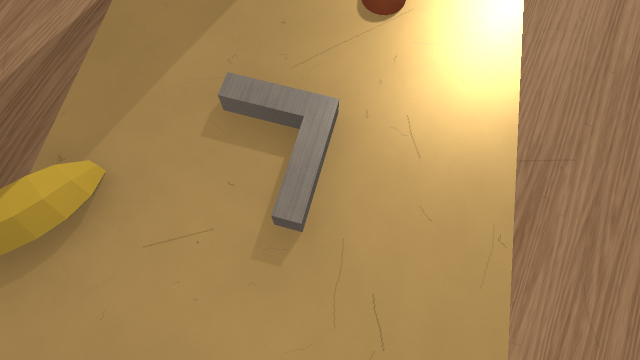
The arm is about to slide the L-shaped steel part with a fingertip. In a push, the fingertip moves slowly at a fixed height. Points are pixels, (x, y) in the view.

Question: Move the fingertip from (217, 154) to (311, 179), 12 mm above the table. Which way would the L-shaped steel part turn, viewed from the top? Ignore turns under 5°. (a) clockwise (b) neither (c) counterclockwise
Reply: c
